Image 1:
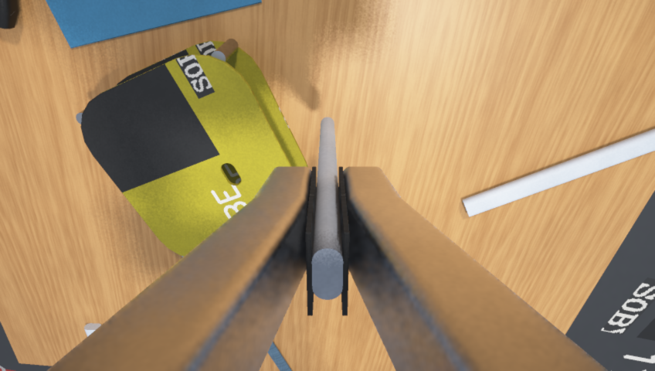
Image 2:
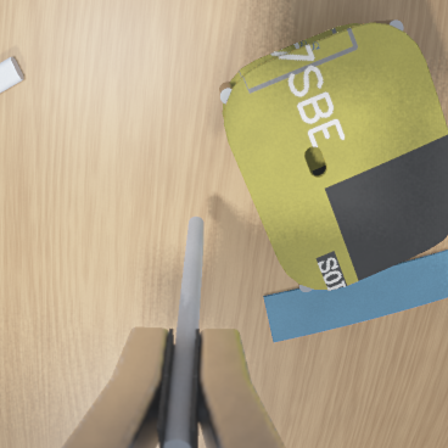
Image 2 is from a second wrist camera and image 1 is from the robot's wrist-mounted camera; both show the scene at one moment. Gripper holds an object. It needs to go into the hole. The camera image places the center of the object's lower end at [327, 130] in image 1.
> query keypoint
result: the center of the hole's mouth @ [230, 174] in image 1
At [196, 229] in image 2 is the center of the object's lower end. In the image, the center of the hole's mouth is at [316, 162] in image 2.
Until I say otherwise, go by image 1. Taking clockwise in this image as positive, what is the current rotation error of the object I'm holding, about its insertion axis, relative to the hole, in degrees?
+23°

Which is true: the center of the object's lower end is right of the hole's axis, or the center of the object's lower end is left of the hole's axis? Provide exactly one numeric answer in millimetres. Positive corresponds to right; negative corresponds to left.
29.6

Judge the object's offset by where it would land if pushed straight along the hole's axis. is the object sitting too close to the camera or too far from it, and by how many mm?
too close to the camera, 31.1 mm

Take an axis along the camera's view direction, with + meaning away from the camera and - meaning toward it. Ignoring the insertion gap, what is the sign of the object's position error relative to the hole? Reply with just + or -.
-

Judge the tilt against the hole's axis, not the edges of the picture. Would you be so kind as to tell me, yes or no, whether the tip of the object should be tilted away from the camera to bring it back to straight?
No

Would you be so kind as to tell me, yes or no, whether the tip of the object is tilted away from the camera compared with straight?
Yes
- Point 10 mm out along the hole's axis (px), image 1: [224, 188]
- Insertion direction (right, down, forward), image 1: [0.02, -0.51, 0.86]
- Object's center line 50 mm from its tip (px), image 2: [187, 331]
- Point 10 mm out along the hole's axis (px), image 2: [322, 170]
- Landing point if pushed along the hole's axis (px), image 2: [196, 225]
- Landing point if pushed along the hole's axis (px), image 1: [327, 126]

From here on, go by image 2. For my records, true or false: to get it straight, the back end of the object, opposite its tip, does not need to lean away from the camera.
True

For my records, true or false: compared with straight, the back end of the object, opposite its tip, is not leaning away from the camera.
False

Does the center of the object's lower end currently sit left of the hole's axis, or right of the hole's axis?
Left

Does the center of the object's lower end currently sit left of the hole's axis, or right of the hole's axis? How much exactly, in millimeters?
Left, 41.8 mm
